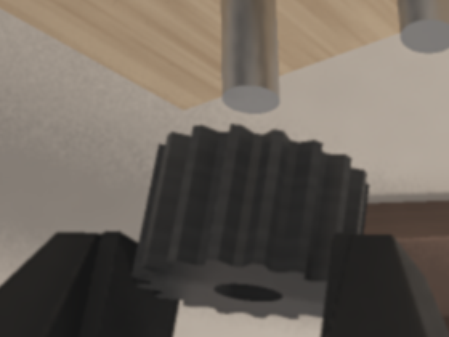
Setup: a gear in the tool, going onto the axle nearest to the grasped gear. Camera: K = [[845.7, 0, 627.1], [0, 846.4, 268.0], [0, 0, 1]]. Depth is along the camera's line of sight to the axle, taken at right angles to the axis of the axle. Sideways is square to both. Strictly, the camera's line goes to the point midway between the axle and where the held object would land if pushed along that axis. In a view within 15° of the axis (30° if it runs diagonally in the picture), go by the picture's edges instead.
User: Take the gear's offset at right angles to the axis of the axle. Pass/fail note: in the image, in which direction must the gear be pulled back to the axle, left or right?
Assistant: Left
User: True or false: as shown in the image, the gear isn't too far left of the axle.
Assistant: True
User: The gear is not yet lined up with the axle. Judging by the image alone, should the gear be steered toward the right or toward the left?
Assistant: Toward the left
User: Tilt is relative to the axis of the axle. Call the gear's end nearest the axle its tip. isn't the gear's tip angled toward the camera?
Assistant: yes
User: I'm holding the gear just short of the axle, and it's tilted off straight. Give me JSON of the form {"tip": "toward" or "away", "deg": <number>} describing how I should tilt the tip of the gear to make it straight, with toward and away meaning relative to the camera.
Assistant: {"tip": "away", "deg": 4}
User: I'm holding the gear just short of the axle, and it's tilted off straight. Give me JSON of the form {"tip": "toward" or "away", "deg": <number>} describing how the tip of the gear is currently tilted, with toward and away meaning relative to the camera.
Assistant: {"tip": "toward", "deg": 4}
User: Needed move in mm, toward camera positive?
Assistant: -5.0 mm
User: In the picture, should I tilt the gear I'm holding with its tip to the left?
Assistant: Yes
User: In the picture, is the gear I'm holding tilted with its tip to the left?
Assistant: No
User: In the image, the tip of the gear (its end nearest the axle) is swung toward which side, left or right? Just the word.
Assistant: right
